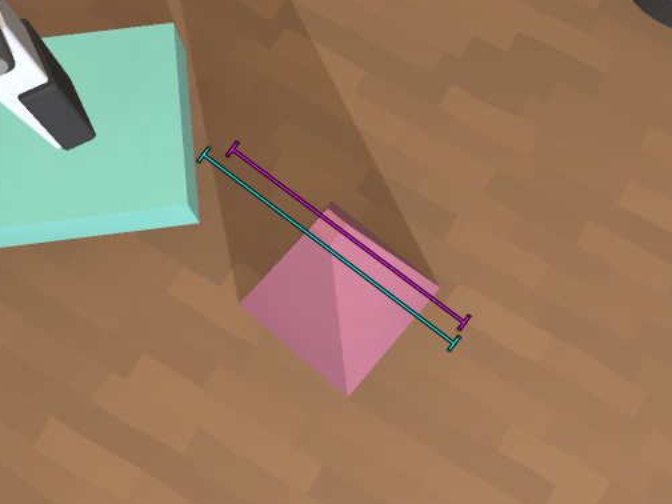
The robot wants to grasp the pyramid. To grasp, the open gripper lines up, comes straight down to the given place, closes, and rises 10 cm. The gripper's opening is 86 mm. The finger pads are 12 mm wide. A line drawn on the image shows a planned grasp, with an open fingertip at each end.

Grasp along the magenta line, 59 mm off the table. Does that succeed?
Yes
